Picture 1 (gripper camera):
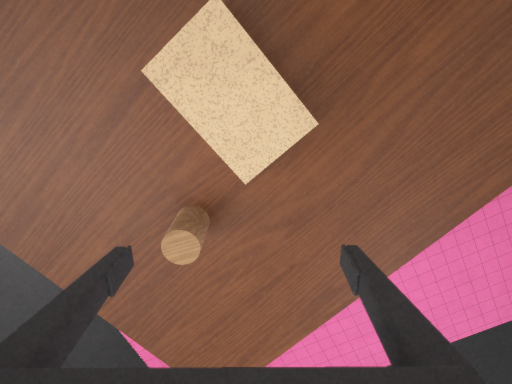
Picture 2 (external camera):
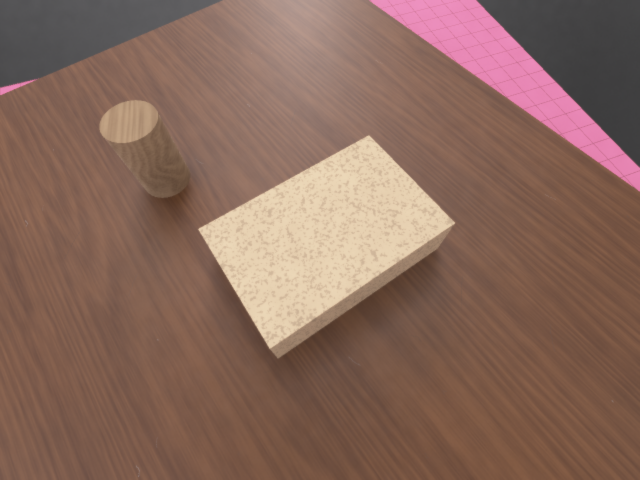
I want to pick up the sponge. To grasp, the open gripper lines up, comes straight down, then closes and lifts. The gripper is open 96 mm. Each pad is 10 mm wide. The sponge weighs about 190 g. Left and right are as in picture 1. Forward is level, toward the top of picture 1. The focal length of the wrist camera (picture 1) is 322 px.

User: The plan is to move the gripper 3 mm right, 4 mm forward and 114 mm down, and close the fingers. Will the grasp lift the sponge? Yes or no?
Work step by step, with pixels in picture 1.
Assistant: Open fingertips: [187, 176] and [308, 175]
Their height above the table: 23 mm
Way in: clear.
The fingers overlap it by 8 mm from their tips.
They meet a corner or a slope.
That's too steep for friction to hold.
Answer: No
